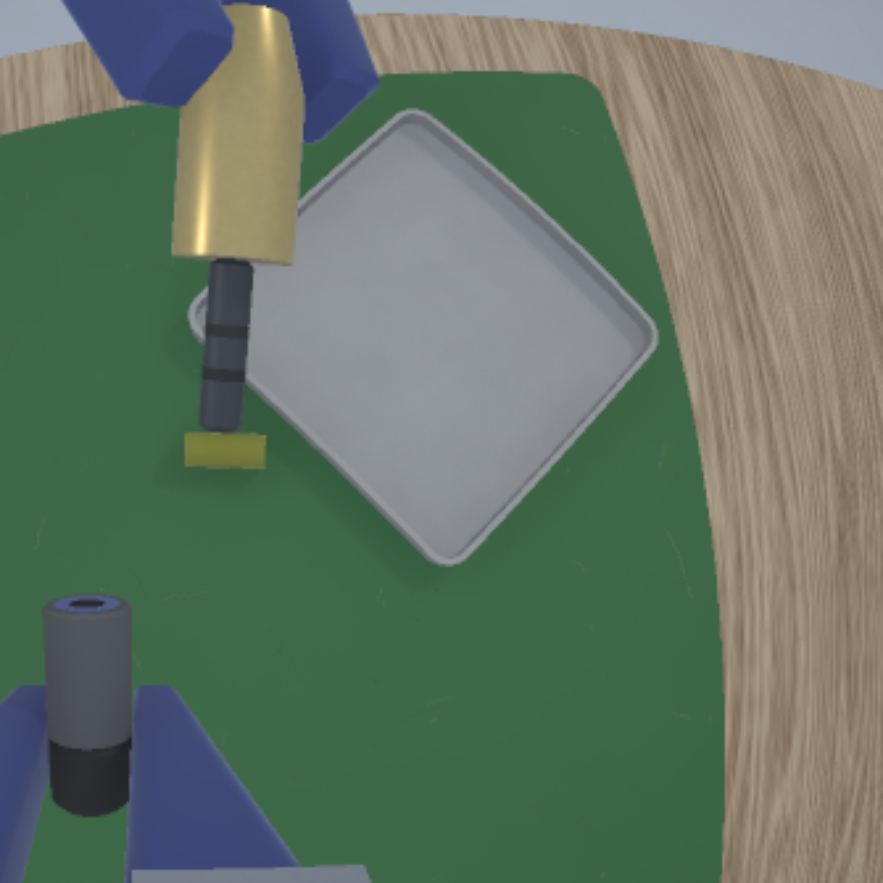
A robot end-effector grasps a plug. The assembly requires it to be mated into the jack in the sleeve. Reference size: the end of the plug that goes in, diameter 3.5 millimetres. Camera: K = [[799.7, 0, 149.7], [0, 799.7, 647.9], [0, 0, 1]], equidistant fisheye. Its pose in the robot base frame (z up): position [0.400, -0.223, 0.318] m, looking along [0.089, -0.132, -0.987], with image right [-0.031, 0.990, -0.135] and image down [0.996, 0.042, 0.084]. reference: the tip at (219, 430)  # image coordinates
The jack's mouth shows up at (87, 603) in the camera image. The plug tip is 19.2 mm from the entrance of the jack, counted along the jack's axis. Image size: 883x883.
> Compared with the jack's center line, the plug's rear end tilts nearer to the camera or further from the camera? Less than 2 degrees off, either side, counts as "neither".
Nearer

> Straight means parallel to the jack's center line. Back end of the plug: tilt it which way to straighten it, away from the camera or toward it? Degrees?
Away from the camera, 8°

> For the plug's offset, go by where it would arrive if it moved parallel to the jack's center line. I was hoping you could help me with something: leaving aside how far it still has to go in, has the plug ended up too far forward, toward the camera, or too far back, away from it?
forward

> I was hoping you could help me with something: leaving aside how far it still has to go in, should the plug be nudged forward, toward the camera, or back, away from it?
back

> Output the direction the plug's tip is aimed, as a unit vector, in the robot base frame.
[0.94, -0.08, -0.34]

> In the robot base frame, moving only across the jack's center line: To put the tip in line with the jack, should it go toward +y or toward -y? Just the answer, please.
-y

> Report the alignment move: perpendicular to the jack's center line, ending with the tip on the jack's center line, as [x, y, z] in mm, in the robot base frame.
[-3.5, -14.8, -15.9]

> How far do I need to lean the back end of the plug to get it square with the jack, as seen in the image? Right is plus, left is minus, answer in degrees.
-3°

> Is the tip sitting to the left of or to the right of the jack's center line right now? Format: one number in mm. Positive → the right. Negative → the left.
12.3

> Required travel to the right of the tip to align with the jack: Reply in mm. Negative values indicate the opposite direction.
-12.3

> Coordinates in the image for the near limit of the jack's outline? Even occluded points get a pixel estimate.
(85, 608)

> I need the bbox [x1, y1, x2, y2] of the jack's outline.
[69, 599, 104, 608]

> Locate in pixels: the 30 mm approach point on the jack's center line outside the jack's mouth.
(83, 322)

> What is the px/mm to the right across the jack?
9.2

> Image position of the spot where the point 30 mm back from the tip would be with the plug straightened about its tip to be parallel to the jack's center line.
(218, 83)

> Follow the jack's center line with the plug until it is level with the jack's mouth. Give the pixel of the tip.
(214, 655)

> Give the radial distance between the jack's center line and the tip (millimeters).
22.0 mm
